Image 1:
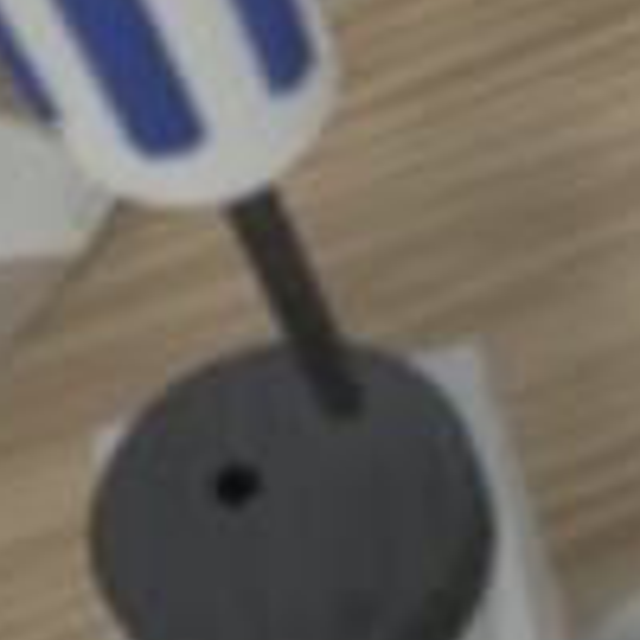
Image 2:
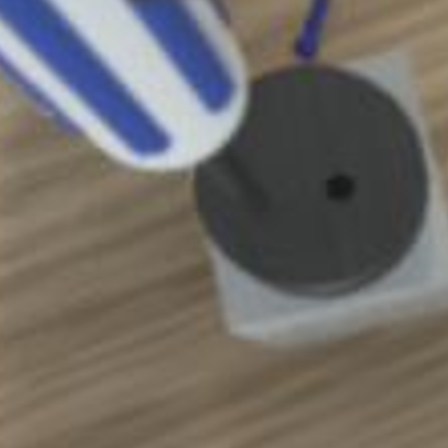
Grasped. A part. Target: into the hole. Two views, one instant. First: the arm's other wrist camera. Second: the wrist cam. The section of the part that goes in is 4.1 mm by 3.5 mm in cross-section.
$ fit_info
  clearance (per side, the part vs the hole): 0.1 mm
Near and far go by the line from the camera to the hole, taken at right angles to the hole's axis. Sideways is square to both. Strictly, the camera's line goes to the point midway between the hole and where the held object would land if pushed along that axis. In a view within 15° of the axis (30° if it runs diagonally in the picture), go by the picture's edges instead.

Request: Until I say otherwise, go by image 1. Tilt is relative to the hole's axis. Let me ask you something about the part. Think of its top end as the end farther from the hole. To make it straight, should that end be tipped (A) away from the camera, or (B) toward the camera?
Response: A
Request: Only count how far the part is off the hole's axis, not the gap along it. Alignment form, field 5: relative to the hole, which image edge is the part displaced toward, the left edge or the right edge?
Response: Right edge
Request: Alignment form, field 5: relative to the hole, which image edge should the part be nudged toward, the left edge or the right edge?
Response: Left edge
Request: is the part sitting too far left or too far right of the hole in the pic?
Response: too far right
